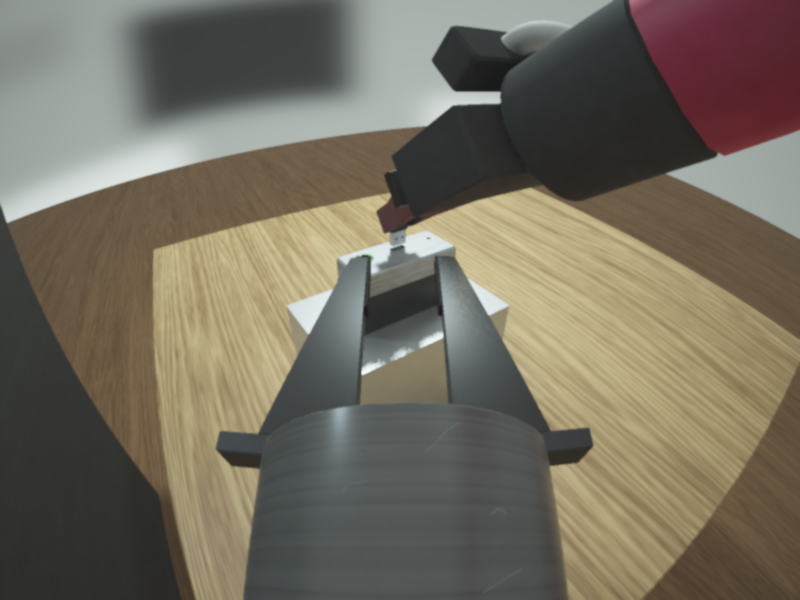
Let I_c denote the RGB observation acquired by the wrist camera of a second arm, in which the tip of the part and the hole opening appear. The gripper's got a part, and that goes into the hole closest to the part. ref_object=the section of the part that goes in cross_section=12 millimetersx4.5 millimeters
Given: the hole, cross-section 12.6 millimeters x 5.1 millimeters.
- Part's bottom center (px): [397, 243]
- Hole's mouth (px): [397, 247]
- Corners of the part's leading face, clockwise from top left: [389, 244], [402, 240], [405, 242], [392, 246]
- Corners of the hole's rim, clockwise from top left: [388, 248], [402, 244], [406, 246], [392, 251]
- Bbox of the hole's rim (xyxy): [388, 244, 406, 251]
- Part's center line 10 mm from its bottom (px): [397, 231]
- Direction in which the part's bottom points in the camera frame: [0.00, 0.82, 0.57]
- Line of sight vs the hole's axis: 62.9°
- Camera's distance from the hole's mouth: 31.9 cm
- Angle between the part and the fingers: 54.9°
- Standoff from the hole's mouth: 3 mm
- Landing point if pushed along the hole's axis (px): [397, 247]
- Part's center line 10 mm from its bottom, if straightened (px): [397, 231]
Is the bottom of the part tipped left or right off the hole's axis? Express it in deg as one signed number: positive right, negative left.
+0.1
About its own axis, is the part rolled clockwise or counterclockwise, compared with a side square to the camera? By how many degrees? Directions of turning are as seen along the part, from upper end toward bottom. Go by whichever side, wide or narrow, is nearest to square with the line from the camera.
Unclear from this view: somewhere between 10.0° counterclockwise and 40.0° counterclockwise. I'd look again from closer, or from another side.
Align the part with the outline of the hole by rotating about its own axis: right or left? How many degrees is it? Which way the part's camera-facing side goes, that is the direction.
Hard to tell from this view: probably between 22.0° left and 8.0° right. I'd look again from closer, or from another side.
